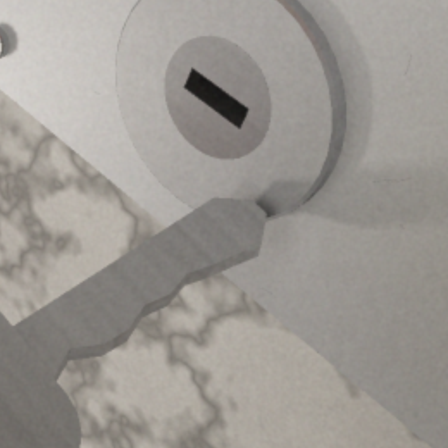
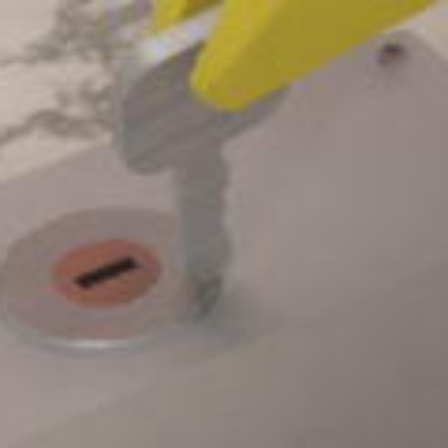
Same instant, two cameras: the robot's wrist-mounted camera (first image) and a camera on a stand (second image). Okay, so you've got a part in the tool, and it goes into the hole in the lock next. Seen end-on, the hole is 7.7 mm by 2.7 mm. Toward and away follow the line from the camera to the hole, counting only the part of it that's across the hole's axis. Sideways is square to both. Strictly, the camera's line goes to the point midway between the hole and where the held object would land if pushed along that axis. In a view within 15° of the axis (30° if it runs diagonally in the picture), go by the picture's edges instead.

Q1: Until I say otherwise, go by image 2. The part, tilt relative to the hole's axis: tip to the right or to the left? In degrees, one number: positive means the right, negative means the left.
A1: -1
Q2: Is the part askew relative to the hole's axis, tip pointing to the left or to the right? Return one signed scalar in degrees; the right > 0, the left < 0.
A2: -1
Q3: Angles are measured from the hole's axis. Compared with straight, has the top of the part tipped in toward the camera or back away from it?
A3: It has tipped 20 degrees in toward the camera.
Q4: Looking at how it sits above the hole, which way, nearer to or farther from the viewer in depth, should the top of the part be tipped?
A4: Away from the viewer
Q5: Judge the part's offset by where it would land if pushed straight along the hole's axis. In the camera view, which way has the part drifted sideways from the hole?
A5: To the right
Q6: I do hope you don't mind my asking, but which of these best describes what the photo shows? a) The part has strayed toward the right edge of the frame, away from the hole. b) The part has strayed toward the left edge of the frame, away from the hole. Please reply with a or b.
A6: a
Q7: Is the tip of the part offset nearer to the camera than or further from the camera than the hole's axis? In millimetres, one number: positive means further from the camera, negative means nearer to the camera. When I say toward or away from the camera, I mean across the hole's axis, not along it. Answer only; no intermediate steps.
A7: -2.9
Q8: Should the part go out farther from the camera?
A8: Yes
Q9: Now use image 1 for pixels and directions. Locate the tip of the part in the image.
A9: (257, 213)
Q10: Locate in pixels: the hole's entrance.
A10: (216, 98)
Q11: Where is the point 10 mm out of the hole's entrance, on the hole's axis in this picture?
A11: (158, 124)
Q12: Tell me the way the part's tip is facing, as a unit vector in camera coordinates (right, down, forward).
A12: [0.78, -0.38, 0.50]
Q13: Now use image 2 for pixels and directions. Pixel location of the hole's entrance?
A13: (106, 273)
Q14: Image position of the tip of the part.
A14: (207, 273)
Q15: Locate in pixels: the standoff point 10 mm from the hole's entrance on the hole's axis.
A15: (99, 205)
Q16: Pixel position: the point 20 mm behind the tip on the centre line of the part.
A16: (204, 179)
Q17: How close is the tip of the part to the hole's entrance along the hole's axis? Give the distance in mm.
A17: 0.6 mm
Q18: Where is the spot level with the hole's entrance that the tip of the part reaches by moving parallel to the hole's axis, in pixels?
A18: (207, 277)
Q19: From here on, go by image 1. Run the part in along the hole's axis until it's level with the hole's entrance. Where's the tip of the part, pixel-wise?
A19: (260, 211)
